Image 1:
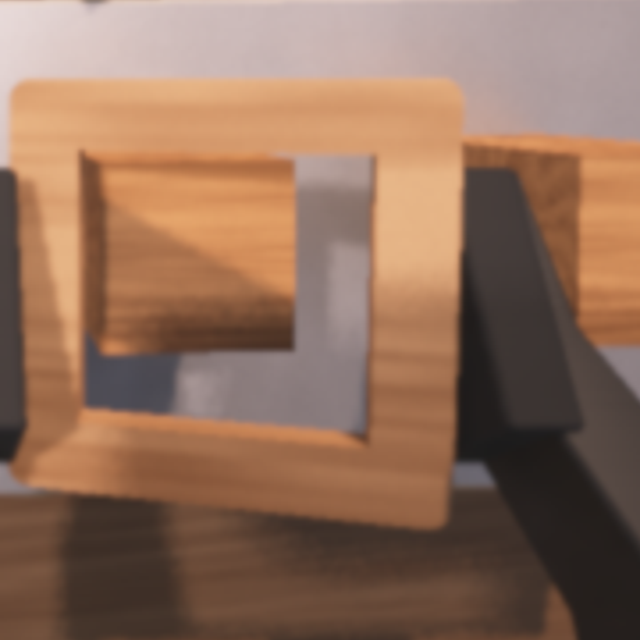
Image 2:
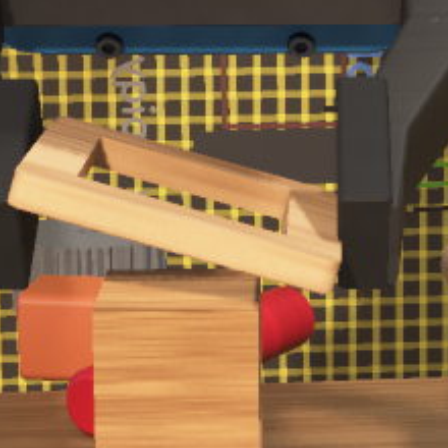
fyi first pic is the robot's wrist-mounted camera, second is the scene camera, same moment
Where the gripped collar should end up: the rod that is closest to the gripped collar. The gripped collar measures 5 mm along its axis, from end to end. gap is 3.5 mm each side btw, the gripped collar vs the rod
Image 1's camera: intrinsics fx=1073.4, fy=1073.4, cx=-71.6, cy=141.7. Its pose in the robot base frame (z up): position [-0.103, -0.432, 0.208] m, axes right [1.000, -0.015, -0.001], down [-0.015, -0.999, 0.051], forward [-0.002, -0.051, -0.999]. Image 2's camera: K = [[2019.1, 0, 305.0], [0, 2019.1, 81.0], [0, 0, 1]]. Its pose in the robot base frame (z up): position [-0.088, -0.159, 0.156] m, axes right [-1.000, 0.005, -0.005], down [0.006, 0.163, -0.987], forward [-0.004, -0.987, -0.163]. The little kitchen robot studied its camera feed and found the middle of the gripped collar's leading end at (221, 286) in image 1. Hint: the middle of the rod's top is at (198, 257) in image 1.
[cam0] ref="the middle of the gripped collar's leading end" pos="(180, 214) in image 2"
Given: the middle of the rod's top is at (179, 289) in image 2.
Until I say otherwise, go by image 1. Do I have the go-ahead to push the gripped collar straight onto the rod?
Not yet. Tilt the gripped collar's tail end 16° right, pivoting on its leading end. Then push it straight on.

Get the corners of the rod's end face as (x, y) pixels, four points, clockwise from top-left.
(100, 162), (295, 159), (294, 351), (101, 354)

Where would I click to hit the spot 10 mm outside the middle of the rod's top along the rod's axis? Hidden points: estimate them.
(219, 271)

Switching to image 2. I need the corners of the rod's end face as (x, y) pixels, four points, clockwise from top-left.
(107, 269), (260, 268), (258, 310), (92, 311)

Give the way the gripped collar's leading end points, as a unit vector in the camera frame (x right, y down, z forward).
[-0.28, 0.95, 0.15]

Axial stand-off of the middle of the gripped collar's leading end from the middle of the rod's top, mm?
11.2 mm

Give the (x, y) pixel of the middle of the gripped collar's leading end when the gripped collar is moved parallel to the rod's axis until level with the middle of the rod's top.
(181, 286)

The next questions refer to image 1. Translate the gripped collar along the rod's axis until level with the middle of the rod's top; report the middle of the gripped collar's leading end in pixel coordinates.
(196, 269)

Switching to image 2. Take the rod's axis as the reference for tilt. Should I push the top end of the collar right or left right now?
Left

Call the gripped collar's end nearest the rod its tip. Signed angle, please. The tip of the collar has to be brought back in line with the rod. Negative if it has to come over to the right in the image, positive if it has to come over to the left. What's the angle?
-16°

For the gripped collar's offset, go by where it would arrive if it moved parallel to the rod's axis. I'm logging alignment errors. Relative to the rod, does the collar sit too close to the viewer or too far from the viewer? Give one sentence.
It sits too far from the viewer.

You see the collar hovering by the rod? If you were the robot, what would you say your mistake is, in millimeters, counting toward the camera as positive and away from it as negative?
-1.5 mm
